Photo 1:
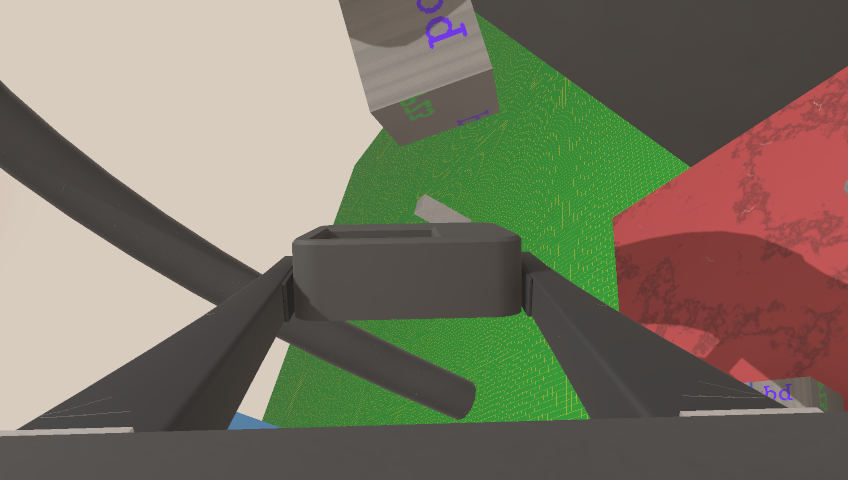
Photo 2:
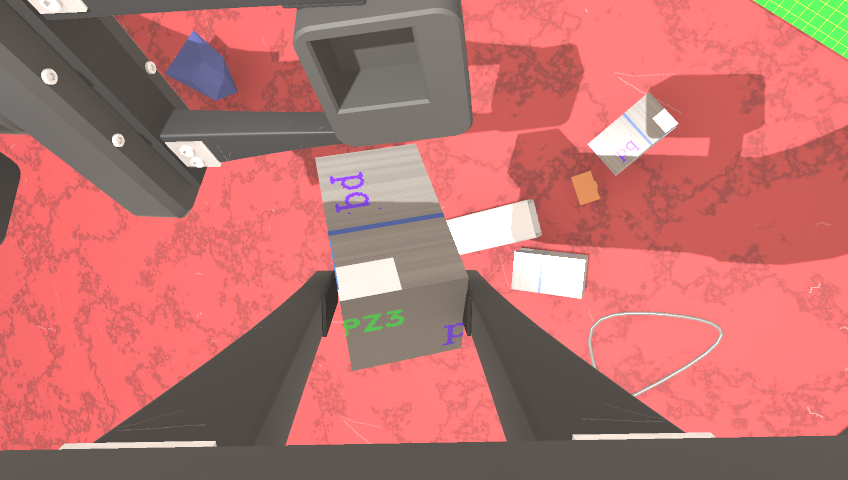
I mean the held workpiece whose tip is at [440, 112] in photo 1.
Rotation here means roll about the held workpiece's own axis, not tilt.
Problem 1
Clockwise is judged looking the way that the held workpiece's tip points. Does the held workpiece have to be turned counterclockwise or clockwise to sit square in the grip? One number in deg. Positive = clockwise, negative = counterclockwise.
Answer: 1.9

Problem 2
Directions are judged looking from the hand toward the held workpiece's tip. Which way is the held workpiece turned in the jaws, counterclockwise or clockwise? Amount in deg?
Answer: 1.9 degrees counterclockwise
